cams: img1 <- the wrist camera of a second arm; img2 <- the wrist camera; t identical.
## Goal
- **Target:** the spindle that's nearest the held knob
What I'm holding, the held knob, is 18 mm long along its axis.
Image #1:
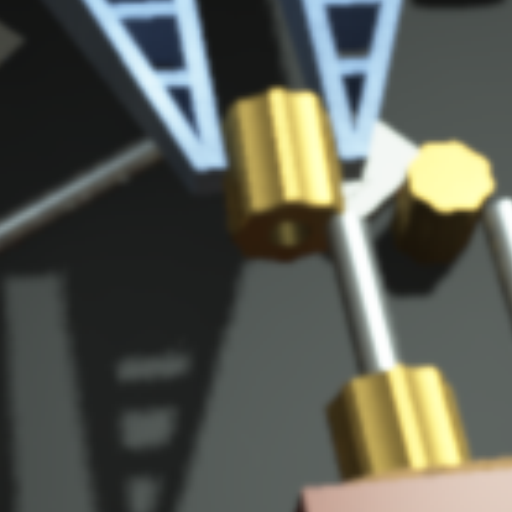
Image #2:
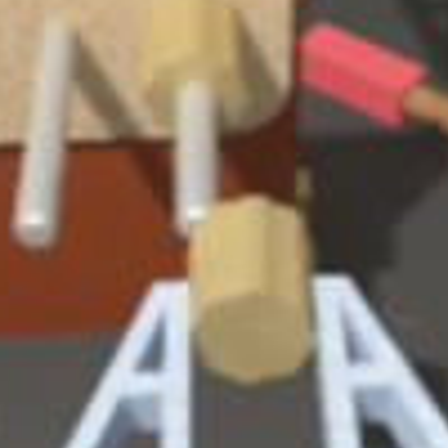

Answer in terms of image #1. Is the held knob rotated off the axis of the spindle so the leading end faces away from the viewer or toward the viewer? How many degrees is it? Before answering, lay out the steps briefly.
Leading end at (289, 233)
10 mm back along its center line: (280, 171)
If it were straight, that would be at (276, 174)
The difference has a component of 2.6 px toward the viewer
At about 4.45 px/mm, that's 2.6 / 4.45 = 0.6 mm
Its rear end leans asin(0.6 / 10) = 3° that way, so its leading end points away from the viewer
So: 3° away
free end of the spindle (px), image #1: (344, 224)
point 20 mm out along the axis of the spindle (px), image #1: (316, 108)
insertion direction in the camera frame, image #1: [0.13, 0.88, -0.47]
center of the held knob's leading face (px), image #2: (251, 241)
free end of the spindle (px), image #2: (198, 227)
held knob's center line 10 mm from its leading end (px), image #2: (251, 294)
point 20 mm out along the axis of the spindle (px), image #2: (200, 346)
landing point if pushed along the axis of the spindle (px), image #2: (251, 237)
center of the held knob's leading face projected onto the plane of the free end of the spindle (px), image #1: (290, 238)
